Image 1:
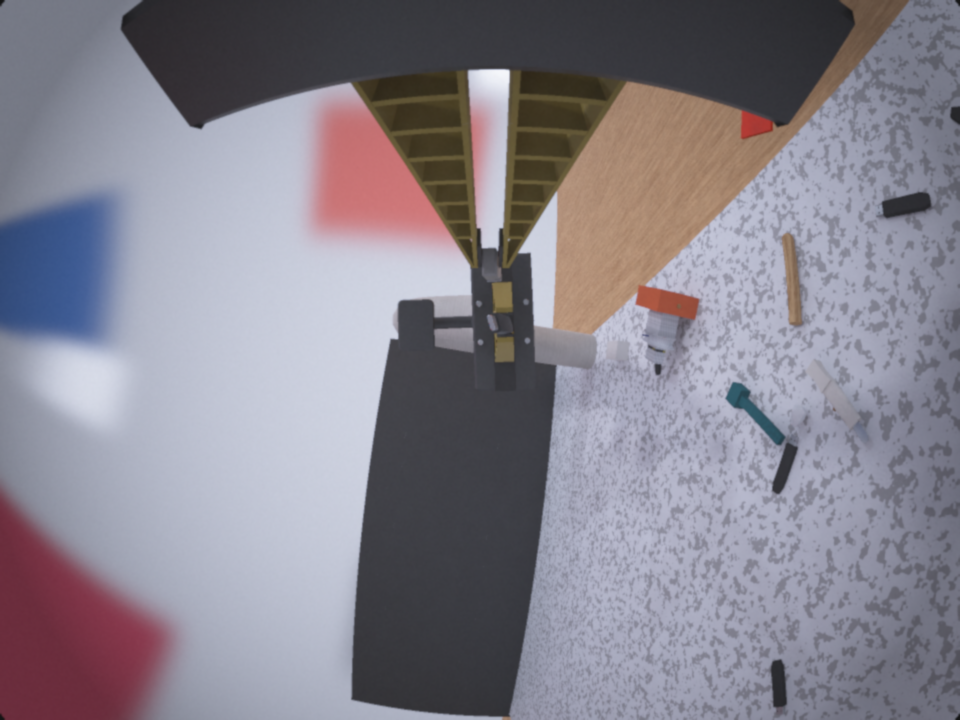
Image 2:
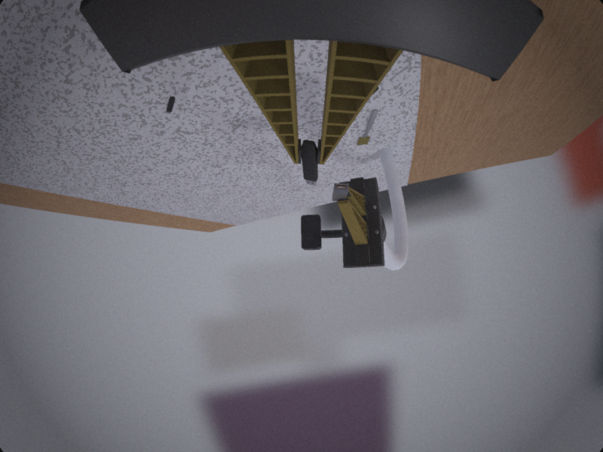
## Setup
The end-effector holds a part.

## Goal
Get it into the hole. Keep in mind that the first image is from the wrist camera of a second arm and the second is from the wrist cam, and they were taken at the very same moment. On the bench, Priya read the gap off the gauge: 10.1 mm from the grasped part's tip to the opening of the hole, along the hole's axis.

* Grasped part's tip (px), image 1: (491, 322)
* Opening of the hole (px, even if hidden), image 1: (494, 269)
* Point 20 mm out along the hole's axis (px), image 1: (497, 274)
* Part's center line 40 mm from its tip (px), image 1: (507, 324)
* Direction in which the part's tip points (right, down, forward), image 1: [-0.28, 0.06, -0.96]
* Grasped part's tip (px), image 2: (311, 183)
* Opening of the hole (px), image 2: (341, 186)
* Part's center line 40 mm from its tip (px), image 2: (308, 147)
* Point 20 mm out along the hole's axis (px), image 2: (344, 174)
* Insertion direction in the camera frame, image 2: [0.04, 0.32, 0.95]
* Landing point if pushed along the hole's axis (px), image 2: (311, 189)
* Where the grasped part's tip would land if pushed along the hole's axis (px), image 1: (489, 322)
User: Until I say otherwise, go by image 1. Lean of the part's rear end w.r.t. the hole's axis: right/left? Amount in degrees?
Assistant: Right, 9°
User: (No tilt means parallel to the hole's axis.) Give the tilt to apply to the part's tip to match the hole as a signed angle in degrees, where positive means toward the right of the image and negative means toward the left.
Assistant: +9°
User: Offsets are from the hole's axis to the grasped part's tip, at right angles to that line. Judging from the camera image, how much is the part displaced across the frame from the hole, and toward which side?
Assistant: 2.6 mm toward the left
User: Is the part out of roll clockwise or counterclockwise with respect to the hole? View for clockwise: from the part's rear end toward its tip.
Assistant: Clockwise
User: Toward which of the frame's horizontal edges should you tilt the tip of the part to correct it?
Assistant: Toward the bottom edge
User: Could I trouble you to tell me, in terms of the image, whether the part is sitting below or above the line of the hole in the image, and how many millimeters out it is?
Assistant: Below, 26.0 mm
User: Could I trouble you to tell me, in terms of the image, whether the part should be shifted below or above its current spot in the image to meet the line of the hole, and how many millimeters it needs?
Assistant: Above, 26.0 mm
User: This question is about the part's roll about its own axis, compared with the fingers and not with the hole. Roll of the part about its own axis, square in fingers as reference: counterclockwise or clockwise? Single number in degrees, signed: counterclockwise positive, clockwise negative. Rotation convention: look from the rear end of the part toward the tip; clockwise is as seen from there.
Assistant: -15
